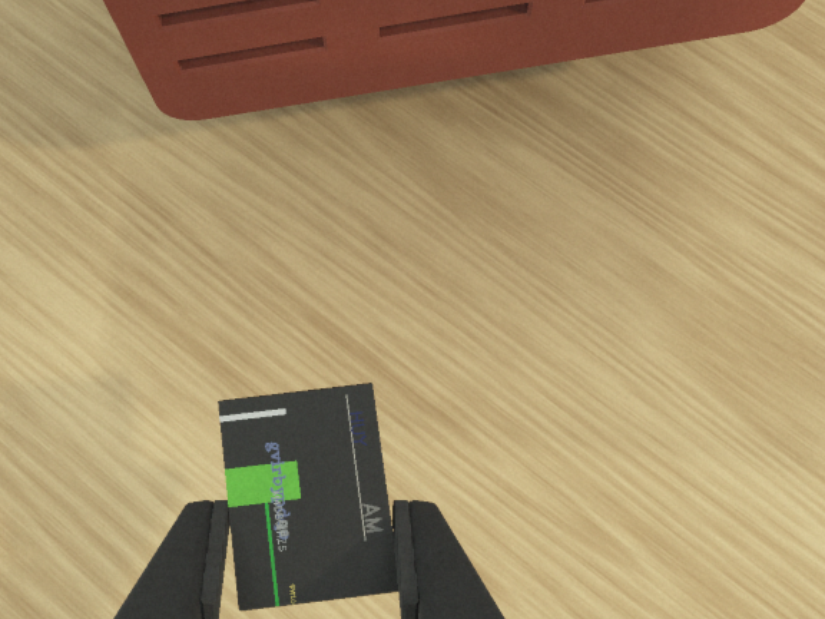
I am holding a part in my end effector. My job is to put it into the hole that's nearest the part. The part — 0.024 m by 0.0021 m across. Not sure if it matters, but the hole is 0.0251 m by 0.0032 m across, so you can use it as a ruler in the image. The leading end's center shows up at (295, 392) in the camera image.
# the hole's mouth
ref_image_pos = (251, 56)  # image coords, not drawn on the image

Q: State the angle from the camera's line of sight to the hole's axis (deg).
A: 57
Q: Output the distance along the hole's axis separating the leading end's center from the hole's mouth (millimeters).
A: 60.5
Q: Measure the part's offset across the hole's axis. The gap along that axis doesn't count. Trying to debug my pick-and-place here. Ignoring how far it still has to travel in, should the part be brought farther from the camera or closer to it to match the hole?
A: Farther
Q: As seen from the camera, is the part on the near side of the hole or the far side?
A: near
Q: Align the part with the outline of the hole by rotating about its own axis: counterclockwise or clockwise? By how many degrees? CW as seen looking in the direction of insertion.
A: 5 degrees counterclockwise
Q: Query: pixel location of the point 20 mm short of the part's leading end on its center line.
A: (310, 520)
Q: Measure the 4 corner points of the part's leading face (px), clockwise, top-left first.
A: (217, 400), (372, 382), (371, 385), (219, 403)
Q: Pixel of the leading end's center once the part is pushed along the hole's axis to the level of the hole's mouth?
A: (254, 47)
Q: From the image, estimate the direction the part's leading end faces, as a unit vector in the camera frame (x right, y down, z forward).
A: [-0.12, -0.97, 0.23]
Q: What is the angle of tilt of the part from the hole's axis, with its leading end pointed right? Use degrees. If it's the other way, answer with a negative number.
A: 0
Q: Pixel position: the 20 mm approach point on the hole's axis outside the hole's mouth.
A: (263, 162)
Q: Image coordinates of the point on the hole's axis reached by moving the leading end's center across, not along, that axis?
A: (290, 397)
